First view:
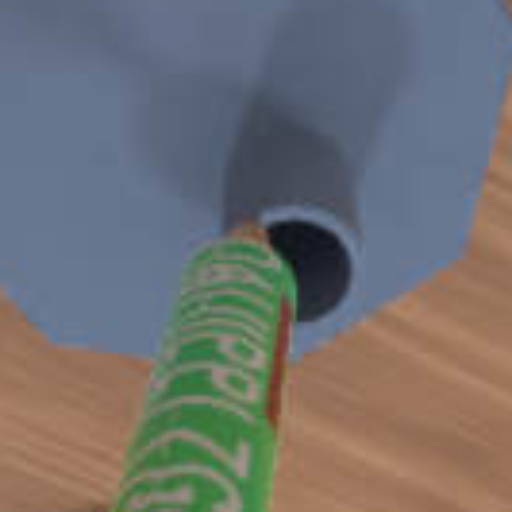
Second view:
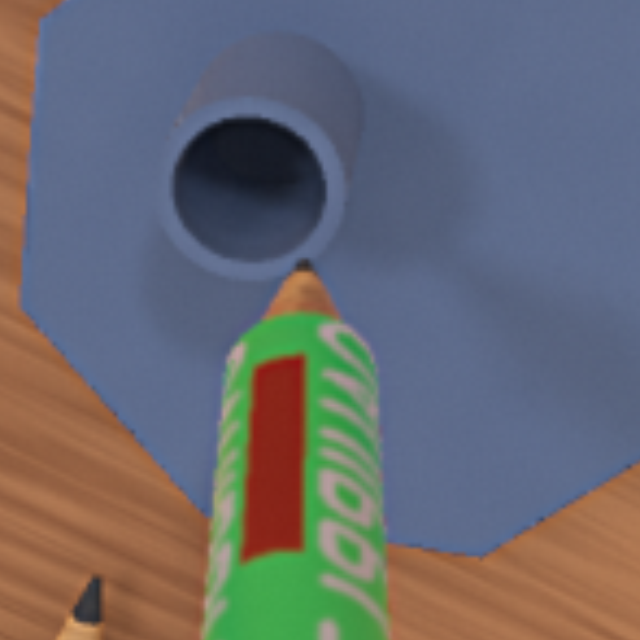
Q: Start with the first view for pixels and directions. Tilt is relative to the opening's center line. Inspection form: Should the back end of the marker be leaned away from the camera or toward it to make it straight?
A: The back end should be leaned 5° away from the camera.

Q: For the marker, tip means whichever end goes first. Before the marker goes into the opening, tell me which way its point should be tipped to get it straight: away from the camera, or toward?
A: Toward

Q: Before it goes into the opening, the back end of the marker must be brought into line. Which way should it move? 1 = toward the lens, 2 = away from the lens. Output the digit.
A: 2

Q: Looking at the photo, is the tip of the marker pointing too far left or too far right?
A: It's pointing too far right.

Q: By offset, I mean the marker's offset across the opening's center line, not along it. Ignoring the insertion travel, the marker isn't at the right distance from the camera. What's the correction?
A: Move it farther from the camera.

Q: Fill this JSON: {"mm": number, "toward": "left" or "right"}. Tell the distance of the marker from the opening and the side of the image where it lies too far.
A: {"mm": 4.7, "toward": "left"}
